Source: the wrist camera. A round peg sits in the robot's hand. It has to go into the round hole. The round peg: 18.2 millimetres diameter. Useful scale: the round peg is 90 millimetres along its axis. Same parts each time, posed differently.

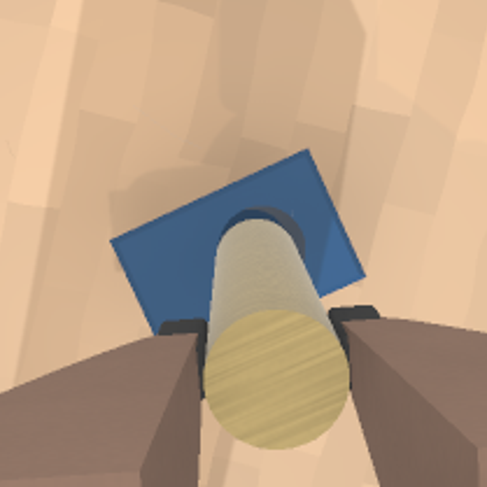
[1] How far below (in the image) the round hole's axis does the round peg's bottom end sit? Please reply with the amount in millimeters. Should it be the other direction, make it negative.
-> 1.8

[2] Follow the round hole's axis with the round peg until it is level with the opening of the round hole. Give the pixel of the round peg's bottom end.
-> (253, 257)

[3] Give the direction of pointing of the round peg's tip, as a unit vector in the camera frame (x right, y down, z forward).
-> [0.05, -0.19, 0.98]

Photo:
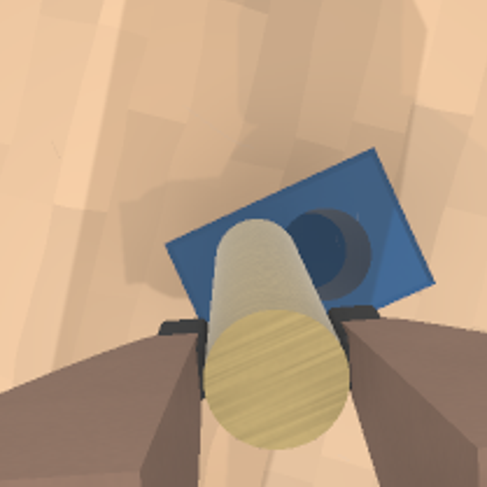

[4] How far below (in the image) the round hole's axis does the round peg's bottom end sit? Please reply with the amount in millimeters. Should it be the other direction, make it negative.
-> 1.0

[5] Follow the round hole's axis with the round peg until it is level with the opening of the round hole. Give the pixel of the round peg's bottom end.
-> (256, 258)

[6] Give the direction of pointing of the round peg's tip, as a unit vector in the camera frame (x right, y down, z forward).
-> [0.05, -0.19, 0.98]

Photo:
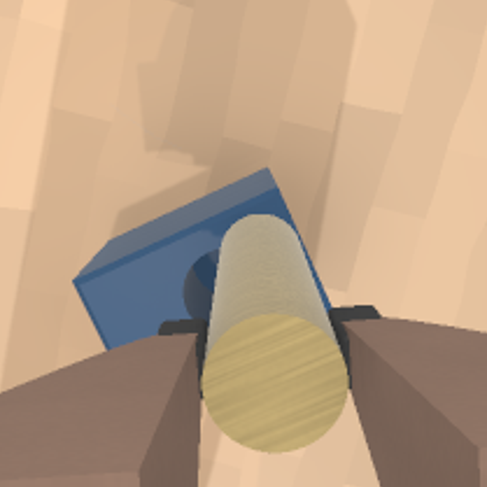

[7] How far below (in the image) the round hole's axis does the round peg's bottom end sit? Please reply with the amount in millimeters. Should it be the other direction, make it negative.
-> -9.7

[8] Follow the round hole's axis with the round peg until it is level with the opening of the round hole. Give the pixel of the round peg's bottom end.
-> (260, 251)

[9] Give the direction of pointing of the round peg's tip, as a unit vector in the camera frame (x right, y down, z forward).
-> [0.06, -0.21, 0.98]

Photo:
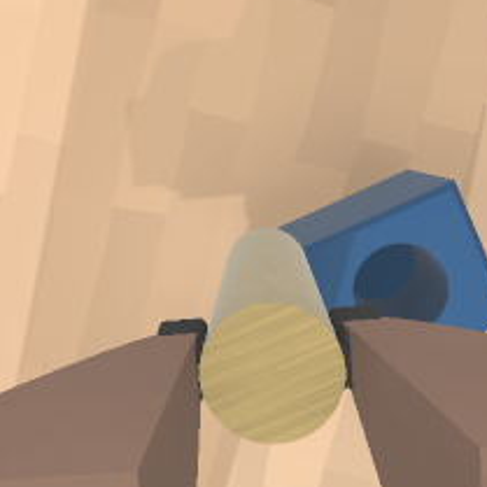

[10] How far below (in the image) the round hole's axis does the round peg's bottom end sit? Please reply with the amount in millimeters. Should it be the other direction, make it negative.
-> -4.7

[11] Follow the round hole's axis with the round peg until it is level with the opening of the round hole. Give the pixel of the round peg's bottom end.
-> (266, 267)

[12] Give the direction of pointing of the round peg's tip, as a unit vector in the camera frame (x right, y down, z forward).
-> [0.08, -0.16, 0.98]

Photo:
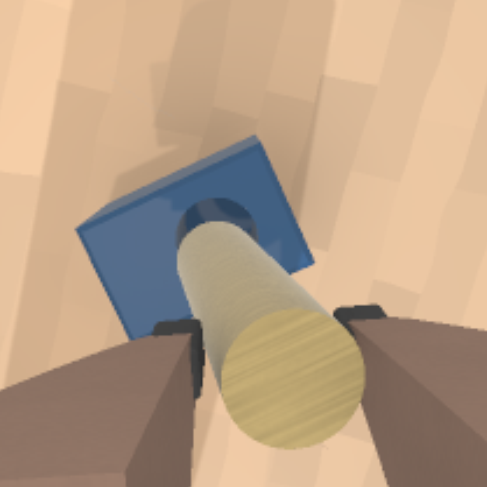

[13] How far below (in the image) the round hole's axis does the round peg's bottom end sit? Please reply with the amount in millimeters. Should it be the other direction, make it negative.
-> 1.1

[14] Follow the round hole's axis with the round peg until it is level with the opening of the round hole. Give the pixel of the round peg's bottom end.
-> (218, 243)

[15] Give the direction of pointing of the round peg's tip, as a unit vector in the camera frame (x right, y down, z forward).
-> [-0.07, -0.18, 0.98]

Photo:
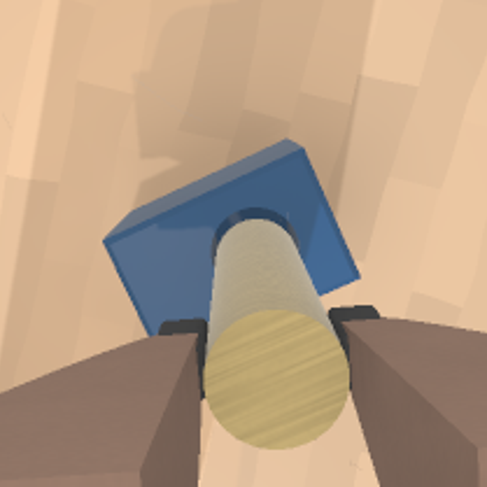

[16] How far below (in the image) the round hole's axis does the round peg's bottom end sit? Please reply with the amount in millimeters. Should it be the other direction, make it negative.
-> 0.0

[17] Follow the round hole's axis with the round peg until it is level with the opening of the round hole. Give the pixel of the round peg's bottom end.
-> (255, 251)

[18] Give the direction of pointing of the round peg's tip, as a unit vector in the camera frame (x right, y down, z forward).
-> [0.05, -0.19, 0.98]

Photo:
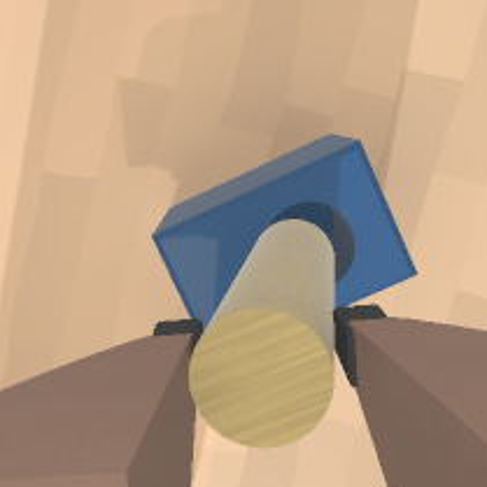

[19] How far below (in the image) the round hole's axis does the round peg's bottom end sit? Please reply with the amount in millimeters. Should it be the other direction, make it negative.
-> 1.8

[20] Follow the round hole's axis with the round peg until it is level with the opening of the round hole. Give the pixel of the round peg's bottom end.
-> (291, 254)

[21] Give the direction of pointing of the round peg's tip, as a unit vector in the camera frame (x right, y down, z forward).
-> [0.16, -0.19, 0.97]

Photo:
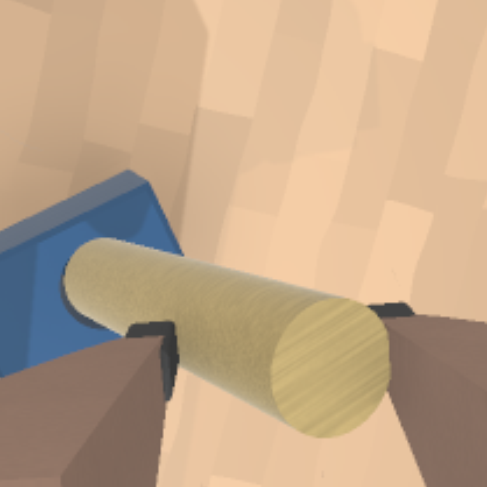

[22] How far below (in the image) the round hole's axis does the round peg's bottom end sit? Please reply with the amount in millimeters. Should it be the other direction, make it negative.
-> -4.1

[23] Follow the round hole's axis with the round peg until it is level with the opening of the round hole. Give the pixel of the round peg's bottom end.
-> (101, 269)

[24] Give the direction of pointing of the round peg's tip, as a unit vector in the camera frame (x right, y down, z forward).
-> [-0.40, -0.13, 0.91]
